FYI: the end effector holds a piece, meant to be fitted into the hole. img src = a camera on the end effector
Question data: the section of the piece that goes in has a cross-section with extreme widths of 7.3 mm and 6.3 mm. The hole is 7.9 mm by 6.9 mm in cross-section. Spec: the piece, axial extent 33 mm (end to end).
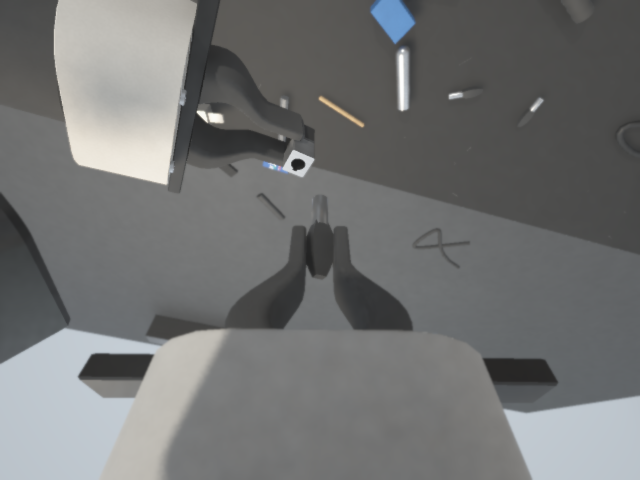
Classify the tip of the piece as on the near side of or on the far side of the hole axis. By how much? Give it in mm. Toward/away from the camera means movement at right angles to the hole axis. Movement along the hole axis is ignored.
8 mm to the near side
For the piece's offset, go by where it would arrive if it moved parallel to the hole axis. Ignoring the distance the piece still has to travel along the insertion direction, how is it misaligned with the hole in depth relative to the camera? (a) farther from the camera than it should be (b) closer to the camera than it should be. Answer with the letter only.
b
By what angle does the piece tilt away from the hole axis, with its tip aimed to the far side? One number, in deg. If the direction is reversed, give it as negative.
-3
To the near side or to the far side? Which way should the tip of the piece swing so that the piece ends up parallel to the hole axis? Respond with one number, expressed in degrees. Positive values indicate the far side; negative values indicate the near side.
3
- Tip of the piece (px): (320, 199)
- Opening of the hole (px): (298, 164)
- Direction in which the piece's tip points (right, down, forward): [0.01, -0.85, 0.52]
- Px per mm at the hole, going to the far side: 1.7
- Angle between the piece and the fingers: 16 degrees
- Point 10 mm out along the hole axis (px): (297, 179)
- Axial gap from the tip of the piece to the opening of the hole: 29 mm
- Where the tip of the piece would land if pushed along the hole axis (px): (320, 150)
